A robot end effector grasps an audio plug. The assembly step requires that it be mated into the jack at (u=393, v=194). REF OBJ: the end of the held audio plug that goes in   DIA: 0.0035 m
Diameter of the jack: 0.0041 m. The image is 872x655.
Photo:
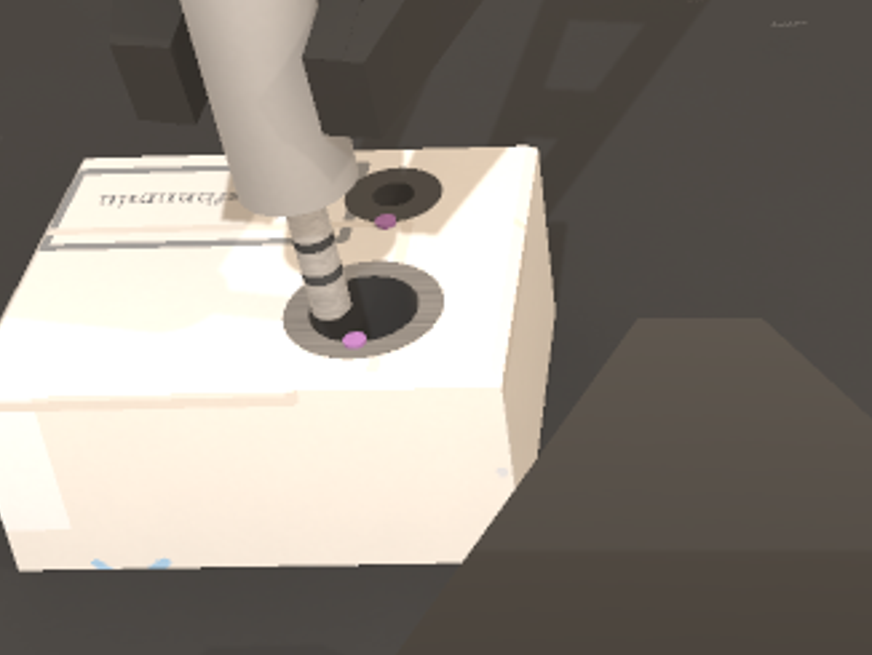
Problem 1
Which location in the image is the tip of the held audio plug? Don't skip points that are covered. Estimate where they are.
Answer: [332, 311]
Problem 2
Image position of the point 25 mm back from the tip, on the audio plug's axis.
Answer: [268, 69]
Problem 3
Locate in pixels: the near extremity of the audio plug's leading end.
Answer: [334, 319]
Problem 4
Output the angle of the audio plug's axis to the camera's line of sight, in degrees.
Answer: 54°
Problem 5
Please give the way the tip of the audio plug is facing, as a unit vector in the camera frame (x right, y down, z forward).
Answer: [0.11, 0.81, 0.58]
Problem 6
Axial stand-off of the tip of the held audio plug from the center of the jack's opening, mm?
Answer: 0 mm
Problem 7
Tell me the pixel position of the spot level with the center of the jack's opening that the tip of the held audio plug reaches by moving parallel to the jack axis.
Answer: [333, 313]
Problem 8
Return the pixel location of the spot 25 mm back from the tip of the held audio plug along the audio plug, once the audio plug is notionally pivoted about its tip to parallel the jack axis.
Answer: [286, 66]
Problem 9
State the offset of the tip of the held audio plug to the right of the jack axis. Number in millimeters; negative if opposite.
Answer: -7
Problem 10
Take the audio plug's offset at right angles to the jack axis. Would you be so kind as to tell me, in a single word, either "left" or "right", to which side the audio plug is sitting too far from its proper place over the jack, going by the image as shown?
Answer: left
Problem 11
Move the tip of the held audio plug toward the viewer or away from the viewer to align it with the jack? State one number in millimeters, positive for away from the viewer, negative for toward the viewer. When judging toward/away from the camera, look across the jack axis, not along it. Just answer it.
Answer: 18
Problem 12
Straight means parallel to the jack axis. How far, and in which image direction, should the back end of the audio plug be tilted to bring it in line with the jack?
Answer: 3° to the right
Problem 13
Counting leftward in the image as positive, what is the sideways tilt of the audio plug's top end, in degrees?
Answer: 3°
